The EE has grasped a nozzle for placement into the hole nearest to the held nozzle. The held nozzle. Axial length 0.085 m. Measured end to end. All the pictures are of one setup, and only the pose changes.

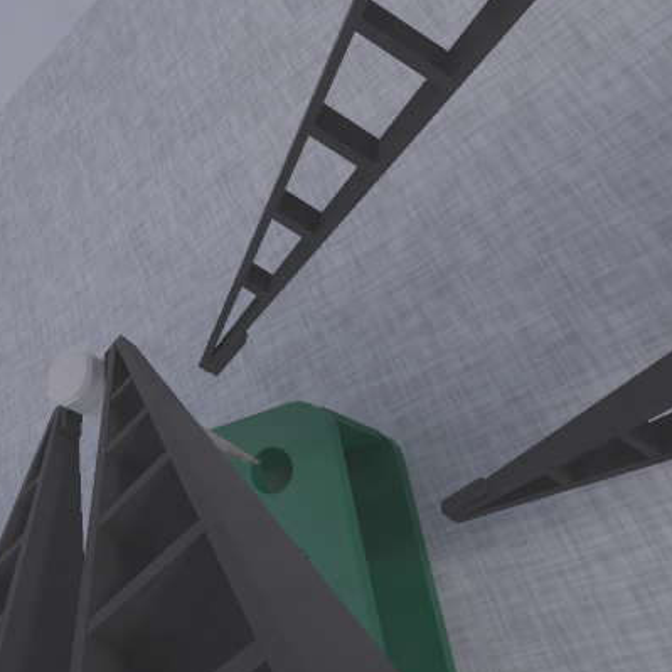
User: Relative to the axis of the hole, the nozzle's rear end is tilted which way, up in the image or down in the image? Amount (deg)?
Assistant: Up, 5.0 deg
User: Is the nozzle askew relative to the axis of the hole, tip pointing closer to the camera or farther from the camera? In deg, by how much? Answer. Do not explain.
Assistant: Farther, 2.3 deg
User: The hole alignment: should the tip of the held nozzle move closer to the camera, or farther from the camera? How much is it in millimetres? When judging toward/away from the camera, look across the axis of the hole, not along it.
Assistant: Closer, 4.1 mm
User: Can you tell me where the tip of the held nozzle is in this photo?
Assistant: (256, 462)

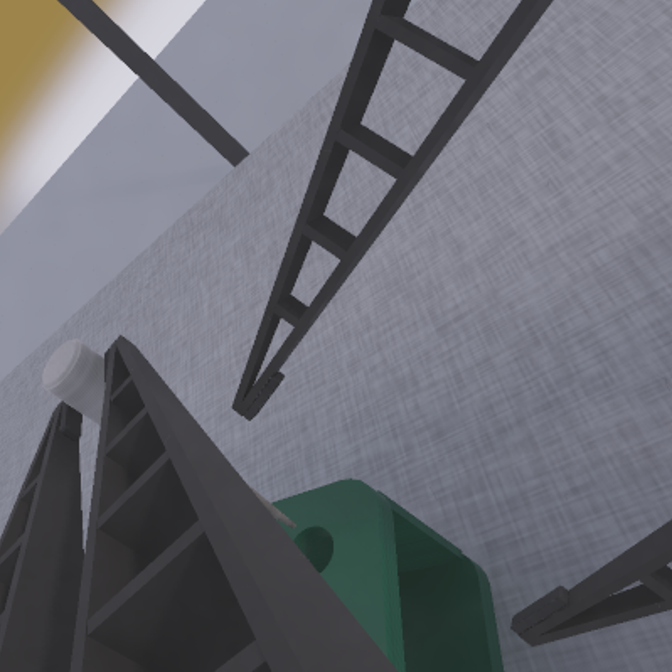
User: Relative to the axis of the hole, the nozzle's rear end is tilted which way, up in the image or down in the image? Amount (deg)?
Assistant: Up, 2.1 deg
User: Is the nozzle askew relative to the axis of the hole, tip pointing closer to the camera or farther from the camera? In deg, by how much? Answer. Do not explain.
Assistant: Farther, 1.1 deg
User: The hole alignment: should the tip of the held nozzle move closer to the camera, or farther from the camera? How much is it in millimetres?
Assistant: Closer, 7.7 mm
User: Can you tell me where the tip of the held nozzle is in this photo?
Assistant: (293, 525)

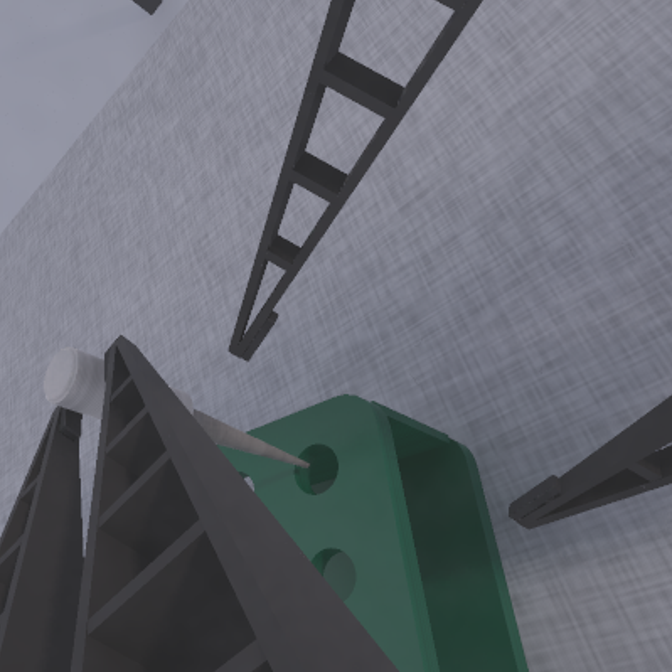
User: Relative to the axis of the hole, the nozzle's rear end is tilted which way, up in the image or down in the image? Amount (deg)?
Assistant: Up, 1.5 deg
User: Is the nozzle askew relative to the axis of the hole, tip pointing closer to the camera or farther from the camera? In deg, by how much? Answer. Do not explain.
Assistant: Closer, 2.3 deg
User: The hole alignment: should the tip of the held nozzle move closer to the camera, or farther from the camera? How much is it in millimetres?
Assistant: Closer, 3.1 mm
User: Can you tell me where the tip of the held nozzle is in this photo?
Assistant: (306, 465)

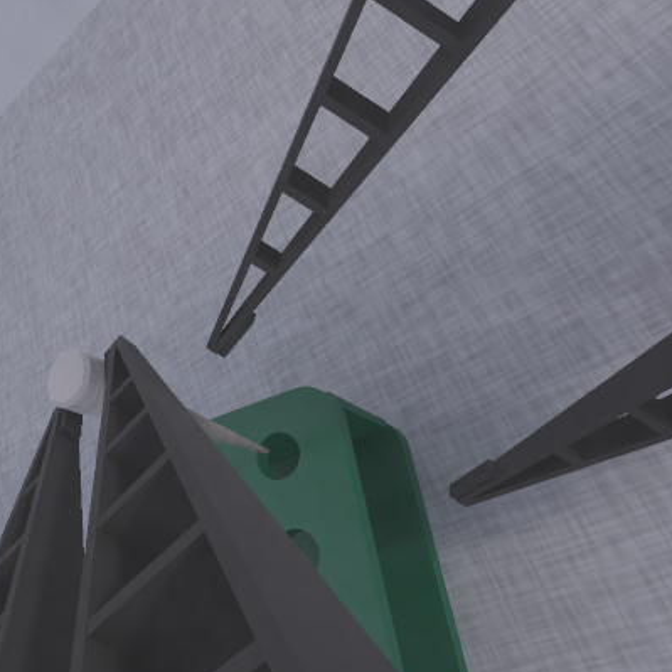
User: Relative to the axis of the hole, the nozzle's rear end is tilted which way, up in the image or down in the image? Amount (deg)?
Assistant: Up, 1.2 deg
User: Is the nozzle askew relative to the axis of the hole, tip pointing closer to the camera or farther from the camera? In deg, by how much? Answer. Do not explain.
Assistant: Farther, 0.5 deg
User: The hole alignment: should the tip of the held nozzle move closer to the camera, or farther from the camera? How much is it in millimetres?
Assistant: Closer, 3.1 mm
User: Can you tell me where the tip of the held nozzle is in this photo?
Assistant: (266, 451)
